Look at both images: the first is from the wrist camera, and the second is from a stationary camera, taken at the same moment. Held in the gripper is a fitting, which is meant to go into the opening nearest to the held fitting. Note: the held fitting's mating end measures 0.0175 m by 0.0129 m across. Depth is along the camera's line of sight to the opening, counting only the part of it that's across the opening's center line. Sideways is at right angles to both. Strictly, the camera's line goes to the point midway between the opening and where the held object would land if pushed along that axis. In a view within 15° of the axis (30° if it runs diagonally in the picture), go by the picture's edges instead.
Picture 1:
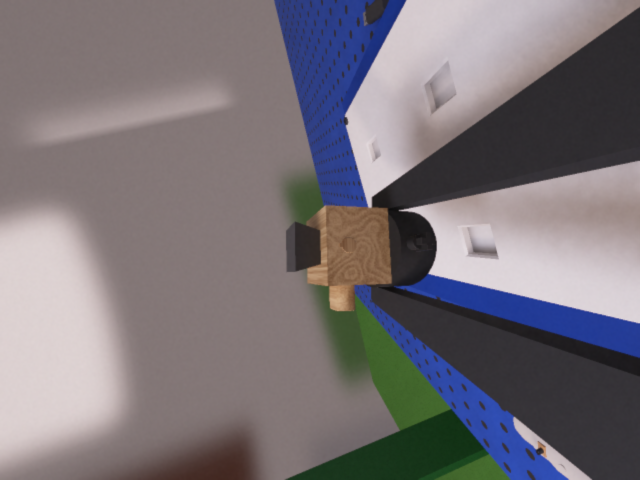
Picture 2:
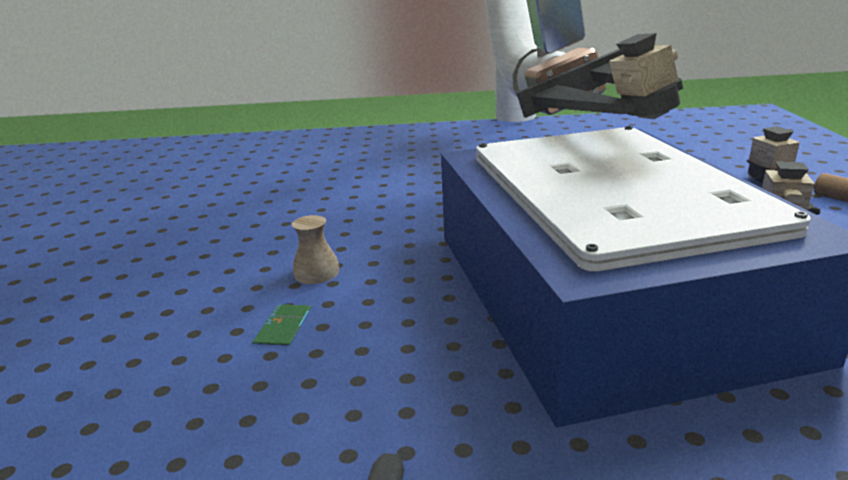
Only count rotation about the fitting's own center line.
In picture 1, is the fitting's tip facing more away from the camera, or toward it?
away
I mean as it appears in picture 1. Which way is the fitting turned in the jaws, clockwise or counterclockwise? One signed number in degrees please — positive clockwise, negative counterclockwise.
-6
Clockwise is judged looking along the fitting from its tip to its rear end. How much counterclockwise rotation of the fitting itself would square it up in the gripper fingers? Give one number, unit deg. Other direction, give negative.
6
